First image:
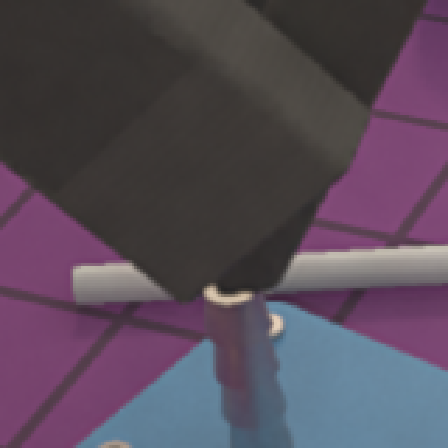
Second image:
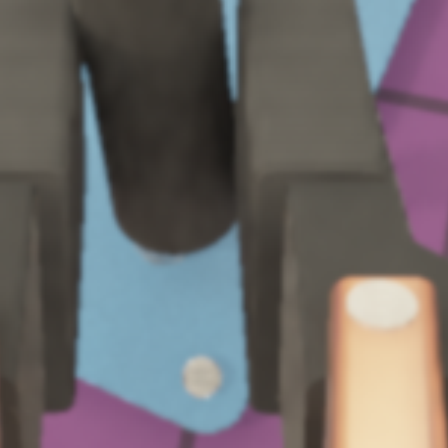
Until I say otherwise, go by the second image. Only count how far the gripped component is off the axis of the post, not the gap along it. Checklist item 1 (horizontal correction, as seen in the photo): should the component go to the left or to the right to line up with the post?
Left

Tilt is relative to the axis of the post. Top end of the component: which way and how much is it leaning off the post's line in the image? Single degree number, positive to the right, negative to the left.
-5°

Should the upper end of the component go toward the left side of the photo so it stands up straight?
No

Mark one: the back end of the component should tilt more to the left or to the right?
right

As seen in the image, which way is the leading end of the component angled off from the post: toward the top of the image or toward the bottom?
bottom

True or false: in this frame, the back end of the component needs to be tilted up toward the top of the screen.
False

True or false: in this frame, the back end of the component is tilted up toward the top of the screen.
True
